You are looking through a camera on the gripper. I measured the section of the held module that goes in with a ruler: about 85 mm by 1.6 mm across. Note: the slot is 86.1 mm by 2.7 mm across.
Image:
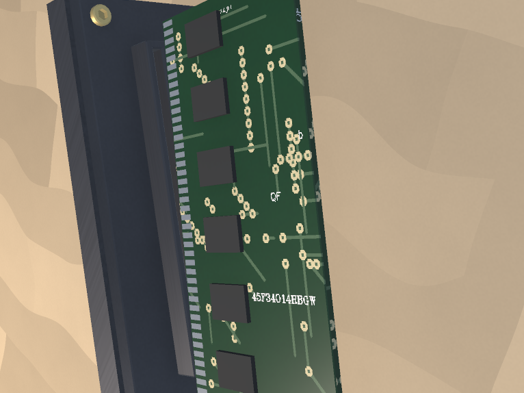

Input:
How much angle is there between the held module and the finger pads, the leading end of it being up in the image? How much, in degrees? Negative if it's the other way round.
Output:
-7

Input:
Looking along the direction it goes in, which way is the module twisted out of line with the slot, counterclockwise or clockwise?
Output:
It's twisted 3° clockwise out of line.

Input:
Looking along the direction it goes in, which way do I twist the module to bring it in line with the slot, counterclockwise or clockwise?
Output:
Twist it 3° counterclockwise.

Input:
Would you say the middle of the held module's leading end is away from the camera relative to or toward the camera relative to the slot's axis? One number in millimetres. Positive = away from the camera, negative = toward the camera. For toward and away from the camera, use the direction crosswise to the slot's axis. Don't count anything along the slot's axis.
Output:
-18.3

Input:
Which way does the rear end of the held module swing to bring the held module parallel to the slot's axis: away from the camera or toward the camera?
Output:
away

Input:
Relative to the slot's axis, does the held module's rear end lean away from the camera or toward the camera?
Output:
toward

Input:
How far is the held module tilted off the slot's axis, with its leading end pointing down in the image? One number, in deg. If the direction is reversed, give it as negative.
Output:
-1

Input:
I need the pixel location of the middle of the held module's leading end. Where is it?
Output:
(182, 206)

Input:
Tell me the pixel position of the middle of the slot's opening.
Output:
(180, 205)

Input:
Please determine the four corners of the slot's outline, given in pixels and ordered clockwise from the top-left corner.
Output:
(154, 52), (162, 52), (207, 359), (199, 363)

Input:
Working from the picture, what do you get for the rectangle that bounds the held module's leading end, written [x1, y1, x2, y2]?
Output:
[162, 30, 202, 389]

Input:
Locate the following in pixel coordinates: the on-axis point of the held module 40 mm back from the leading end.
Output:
(306, 194)

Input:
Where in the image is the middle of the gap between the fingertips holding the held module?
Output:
(283, 196)

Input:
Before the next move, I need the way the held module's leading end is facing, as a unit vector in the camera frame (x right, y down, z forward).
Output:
[-0.66, 0.12, 0.74]

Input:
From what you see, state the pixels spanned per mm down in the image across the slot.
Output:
3.7

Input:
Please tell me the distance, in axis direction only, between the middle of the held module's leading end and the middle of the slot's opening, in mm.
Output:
23.3 mm

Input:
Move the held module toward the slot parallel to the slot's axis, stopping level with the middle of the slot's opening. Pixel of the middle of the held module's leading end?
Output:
(123, 213)

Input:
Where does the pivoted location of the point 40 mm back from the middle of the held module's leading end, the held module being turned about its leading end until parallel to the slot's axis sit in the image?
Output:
(317, 189)
